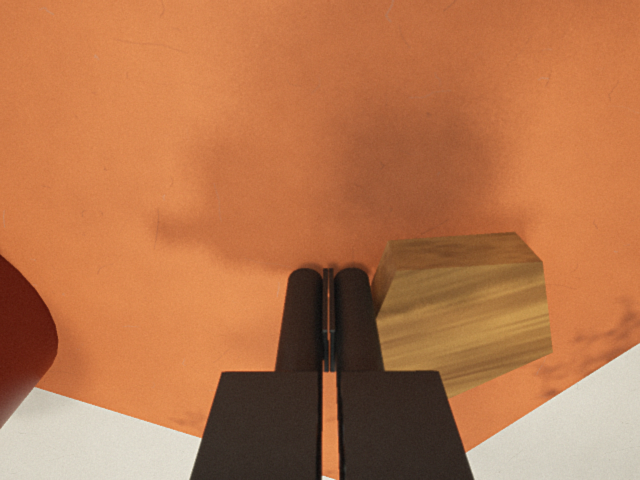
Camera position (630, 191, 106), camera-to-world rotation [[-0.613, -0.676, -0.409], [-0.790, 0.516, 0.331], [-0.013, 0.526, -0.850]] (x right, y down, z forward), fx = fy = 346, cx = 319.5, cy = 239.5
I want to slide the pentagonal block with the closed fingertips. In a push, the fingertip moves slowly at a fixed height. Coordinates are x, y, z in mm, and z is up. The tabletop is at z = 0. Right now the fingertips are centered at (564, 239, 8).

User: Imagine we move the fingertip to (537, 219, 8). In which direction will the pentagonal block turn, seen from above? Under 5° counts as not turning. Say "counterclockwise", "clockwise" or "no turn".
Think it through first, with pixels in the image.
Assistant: The push goes from (328, 287) to (413, 306).
In the image, it goes mostly right.
The center of mass is at (449, 317).
The push's line passes through the center of mass.
Pushing right, through the center of mass, slides it with almost no turn.
Answer: no turn

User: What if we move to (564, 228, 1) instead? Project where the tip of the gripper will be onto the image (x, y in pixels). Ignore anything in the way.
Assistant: (352, 262)

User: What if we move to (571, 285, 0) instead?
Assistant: (230, 316)
